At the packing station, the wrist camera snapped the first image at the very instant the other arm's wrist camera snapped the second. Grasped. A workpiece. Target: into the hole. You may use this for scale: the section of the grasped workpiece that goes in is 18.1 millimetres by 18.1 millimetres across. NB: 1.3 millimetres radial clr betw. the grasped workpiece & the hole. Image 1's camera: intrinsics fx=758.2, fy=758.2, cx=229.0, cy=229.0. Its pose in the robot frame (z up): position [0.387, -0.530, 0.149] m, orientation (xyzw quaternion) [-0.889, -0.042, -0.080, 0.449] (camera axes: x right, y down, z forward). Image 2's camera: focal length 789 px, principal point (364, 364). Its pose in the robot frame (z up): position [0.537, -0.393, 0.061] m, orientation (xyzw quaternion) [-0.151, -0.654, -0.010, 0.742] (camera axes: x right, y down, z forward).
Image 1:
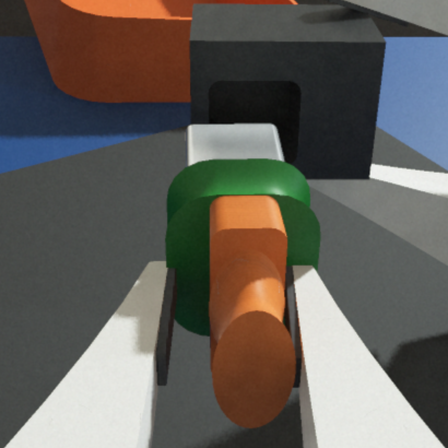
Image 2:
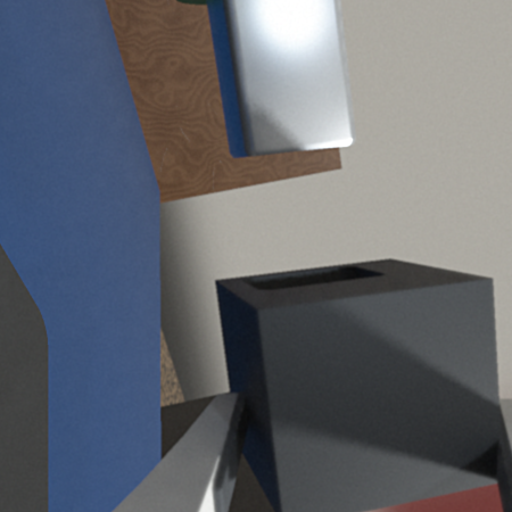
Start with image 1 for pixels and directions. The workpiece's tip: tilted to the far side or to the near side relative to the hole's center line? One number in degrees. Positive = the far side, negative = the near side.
-2

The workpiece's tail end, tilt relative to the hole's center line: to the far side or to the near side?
Far side

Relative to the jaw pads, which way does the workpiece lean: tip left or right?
Left

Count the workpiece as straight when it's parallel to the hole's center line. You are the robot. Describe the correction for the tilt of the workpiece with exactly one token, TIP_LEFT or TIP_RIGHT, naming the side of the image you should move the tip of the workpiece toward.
TIP_RIGHT

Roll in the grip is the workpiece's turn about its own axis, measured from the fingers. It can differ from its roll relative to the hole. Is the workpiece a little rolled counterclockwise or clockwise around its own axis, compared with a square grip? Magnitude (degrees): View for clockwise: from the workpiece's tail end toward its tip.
0°
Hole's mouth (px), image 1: (253, 124)
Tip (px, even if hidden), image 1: (230, 163)
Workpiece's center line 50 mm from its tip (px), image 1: (248, 322)
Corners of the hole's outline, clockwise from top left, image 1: (208, 80), (302, 81), (296, 165), (208, 165)
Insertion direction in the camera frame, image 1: [-0.01, -0.52, 0.86]
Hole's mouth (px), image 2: (310, 277)
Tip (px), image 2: (291, 151)
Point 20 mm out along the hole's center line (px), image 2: (297, 152)
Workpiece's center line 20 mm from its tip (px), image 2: (274, 22)
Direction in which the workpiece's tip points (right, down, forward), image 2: [0.11, 0.96, 0.27]
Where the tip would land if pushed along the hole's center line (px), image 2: (304, 274)
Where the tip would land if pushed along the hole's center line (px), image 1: (229, 123)
